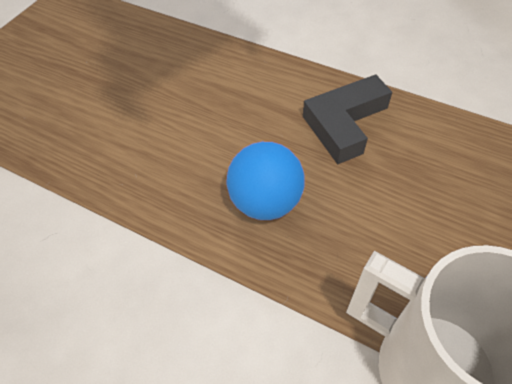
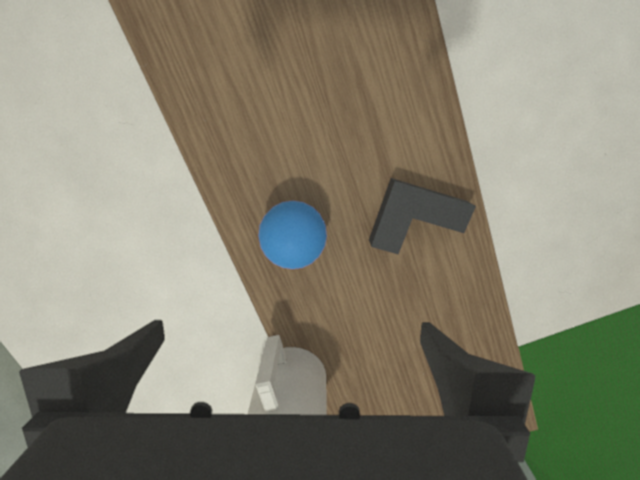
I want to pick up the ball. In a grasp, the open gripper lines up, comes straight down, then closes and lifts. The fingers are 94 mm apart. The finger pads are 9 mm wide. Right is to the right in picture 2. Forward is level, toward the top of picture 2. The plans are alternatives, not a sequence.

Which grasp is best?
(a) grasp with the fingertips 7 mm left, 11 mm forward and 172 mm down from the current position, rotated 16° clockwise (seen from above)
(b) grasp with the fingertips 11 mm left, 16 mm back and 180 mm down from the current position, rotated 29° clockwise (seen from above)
(b)

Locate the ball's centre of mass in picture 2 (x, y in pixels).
(292, 234)

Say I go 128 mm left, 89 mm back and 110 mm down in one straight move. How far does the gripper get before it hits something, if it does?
All the way
